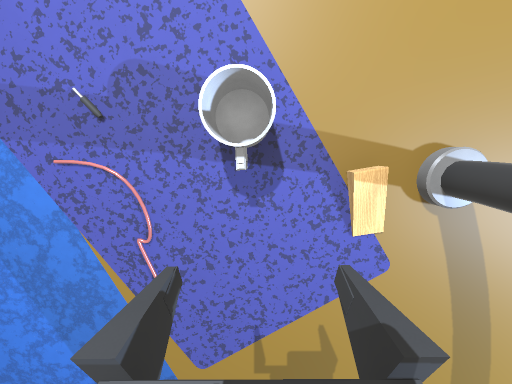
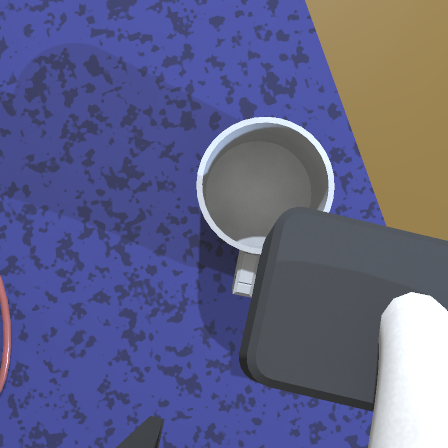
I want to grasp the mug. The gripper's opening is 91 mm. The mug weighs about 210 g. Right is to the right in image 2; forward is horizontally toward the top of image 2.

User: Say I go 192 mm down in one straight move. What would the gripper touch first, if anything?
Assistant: Nothing
